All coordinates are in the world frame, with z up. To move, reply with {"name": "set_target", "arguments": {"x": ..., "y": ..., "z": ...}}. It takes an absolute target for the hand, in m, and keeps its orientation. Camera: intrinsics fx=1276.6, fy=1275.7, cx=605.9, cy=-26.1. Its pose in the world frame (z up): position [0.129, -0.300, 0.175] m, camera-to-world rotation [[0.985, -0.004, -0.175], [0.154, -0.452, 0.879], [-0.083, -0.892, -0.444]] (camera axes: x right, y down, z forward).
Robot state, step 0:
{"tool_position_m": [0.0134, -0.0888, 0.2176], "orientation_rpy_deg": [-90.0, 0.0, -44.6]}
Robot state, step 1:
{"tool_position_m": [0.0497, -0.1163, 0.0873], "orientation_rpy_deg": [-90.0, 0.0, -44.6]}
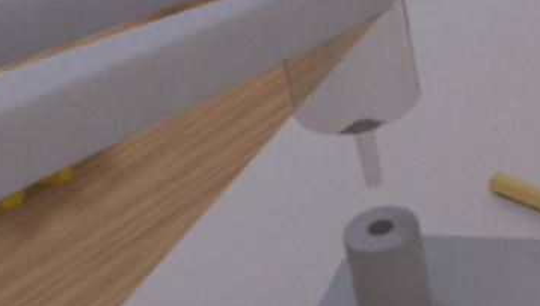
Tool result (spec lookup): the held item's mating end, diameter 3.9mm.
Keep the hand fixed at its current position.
{"name": "set_target", "arguments": {"x": 0.0497, "y": -0.1163, "z": 0.0873}}

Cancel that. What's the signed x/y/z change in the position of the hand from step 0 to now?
[0.0363, -0.0275, -0.1303]

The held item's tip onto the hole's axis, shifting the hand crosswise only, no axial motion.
{"name": "set_target", "arguments": {"x": 0.0521, "y": -0.1226, "z": 0.0873}}
